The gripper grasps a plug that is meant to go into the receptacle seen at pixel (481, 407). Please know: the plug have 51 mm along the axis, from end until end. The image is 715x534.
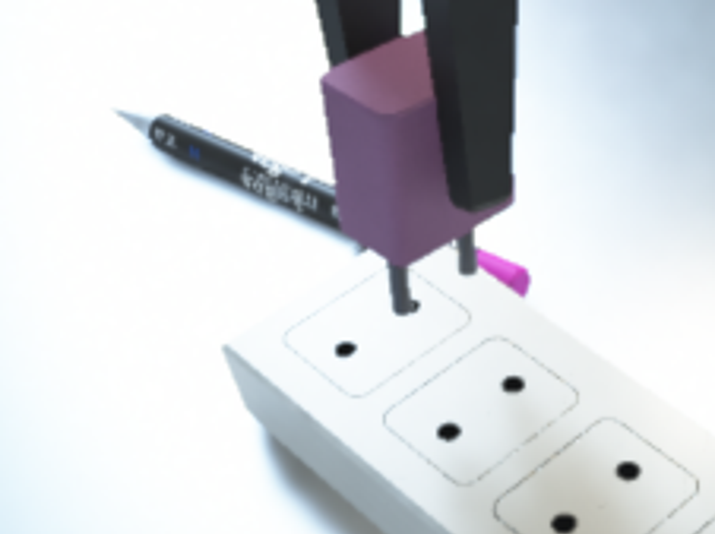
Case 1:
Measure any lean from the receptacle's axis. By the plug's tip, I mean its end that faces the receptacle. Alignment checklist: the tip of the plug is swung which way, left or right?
left
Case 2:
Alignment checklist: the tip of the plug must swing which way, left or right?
right
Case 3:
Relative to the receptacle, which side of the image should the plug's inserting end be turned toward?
Right
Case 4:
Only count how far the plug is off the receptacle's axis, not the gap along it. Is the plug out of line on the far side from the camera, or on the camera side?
On the far side from the camera, 18.0 mm.
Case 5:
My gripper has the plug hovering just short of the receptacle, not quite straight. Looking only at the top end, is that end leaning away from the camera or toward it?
Away from the camera.
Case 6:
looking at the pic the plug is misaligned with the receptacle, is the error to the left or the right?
to the left
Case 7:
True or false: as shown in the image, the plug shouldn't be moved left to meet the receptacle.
True
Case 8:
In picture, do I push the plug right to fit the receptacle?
Yes
